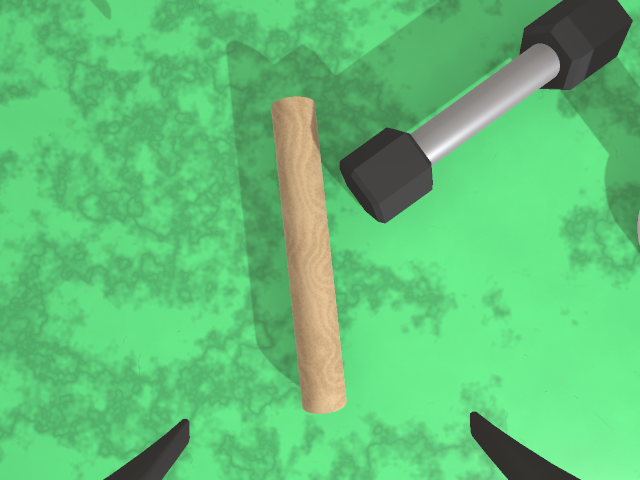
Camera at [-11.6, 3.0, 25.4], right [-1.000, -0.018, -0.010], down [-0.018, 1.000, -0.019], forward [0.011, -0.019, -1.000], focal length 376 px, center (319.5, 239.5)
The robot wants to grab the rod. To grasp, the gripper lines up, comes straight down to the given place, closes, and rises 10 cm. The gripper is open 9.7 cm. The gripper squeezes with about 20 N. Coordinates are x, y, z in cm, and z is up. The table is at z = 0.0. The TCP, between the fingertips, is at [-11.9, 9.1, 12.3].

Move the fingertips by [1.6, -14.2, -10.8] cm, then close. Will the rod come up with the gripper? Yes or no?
Yes
